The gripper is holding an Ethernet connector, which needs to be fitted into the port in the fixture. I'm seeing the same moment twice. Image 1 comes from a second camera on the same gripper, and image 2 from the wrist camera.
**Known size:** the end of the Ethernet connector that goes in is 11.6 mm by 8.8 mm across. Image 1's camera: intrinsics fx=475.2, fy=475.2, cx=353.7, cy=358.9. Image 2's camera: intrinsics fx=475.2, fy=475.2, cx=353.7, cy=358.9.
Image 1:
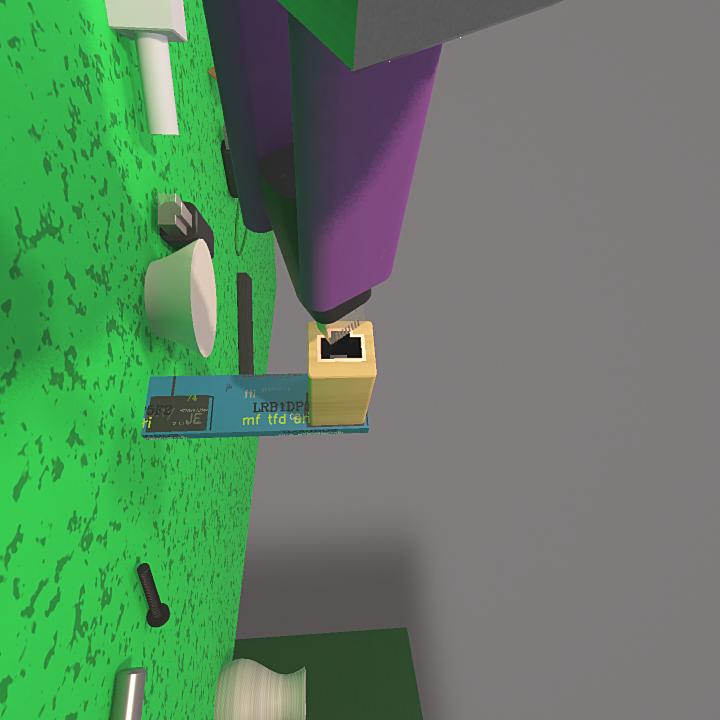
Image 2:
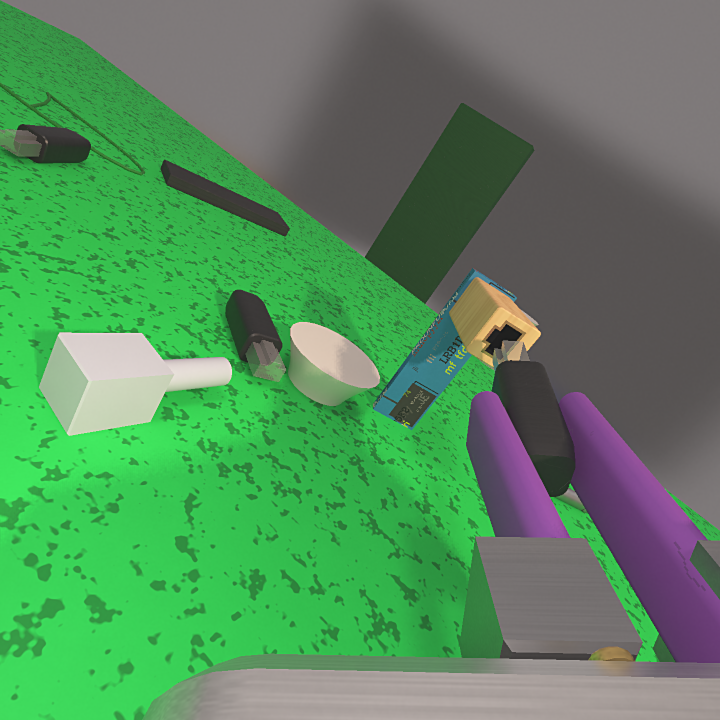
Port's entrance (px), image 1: (341,347)
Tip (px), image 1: (341,325)
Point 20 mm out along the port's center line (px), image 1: (344,310)
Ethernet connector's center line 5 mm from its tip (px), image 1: (339,315)
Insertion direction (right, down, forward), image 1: [-0.07, 0.47, 0.88]
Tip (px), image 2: (510,355)
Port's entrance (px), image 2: (503,342)
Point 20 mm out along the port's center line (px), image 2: (519,366)
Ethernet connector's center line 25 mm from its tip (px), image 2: (523,401)
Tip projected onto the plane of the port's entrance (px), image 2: (501,342)
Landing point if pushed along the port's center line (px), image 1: (340,346)
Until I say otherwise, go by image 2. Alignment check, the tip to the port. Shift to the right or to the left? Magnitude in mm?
0.7 mm right
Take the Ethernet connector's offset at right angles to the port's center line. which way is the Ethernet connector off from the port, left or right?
left
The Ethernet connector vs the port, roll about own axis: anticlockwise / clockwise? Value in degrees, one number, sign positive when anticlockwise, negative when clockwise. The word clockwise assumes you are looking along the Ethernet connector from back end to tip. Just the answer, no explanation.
31
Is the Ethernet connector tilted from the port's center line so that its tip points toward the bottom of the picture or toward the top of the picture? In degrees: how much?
8 degrees up
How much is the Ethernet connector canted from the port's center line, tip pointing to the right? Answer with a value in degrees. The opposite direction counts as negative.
6
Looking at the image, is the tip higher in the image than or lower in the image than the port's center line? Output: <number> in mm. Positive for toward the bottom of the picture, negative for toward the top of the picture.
-0.1
